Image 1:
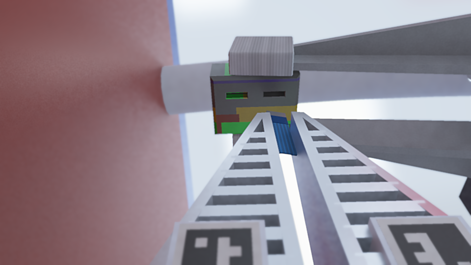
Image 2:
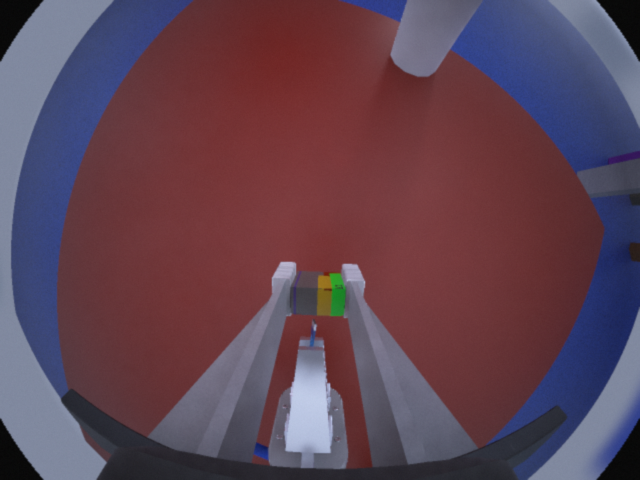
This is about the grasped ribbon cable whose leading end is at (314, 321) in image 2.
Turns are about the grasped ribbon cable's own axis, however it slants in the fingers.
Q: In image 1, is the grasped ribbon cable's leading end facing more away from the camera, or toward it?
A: away
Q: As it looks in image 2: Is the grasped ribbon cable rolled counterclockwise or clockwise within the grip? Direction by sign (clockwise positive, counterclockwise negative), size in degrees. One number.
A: -11
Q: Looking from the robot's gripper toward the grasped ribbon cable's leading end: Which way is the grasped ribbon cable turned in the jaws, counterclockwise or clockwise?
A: clockwise
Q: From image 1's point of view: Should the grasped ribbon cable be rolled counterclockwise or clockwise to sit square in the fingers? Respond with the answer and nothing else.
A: counterclockwise
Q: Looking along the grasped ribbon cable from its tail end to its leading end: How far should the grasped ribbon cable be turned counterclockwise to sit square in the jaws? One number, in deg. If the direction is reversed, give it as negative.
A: 11
